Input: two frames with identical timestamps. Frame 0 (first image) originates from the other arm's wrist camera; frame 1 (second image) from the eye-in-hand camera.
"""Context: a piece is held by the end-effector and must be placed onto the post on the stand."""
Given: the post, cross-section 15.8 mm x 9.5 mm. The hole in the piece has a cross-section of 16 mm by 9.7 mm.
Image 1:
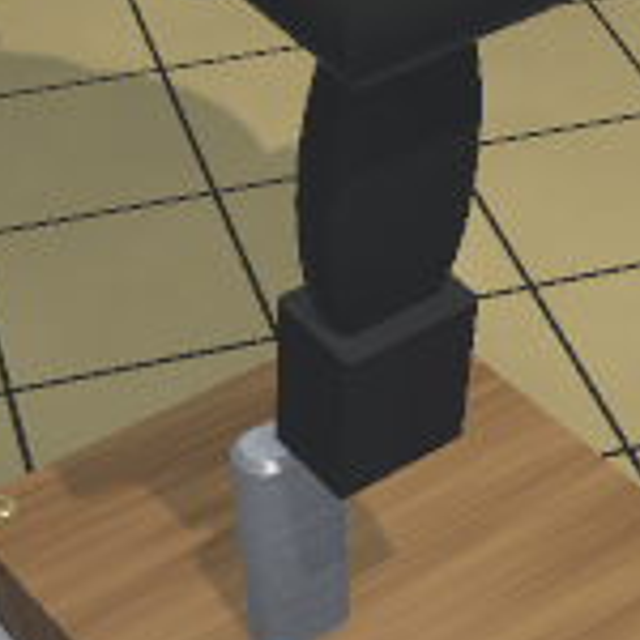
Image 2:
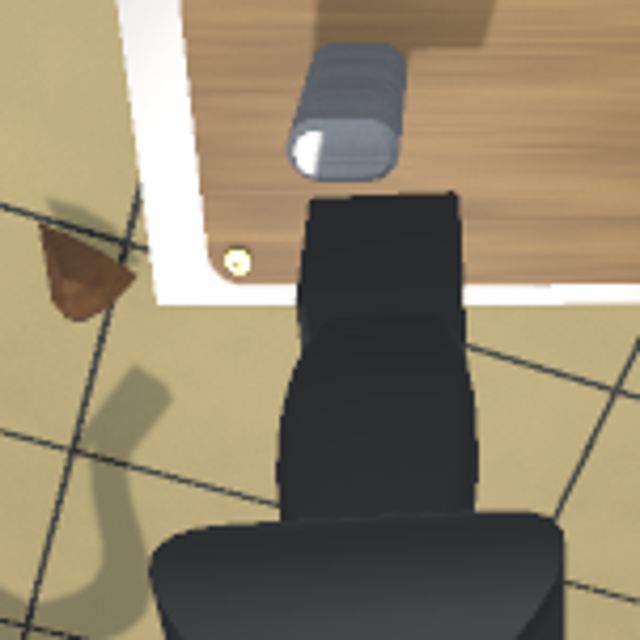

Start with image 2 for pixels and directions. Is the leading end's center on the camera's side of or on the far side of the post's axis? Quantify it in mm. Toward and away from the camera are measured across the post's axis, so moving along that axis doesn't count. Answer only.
9.8 mm to the far side
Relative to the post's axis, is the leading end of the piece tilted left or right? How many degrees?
2° left
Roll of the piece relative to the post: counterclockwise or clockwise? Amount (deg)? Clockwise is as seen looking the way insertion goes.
2° counterclockwise
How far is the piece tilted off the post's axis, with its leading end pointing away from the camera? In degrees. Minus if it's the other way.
-6
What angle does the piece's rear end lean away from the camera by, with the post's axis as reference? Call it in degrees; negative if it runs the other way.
6
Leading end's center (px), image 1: (369, 436)
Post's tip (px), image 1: (284, 434)
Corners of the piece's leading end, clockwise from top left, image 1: (272, 436), (396, 373), (465, 436), (340, 503)
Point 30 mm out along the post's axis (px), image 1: (269, 248)
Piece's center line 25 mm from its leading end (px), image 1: (379, 290)
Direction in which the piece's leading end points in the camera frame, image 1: [-0.10, 0.64, 0.76]
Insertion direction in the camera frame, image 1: [-0.01, 0.70, 0.71]
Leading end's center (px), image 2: (387, 238)
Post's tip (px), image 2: (342, 154)
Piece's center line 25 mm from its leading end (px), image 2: (383, 345)
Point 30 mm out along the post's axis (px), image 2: (323, 250)
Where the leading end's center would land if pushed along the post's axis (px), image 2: (388, 226)
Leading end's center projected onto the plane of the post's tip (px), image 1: (370, 459)
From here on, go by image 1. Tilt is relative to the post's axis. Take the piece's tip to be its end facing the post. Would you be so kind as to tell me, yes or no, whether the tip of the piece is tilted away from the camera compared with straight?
Yes
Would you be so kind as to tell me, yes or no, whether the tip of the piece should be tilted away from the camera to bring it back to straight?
No
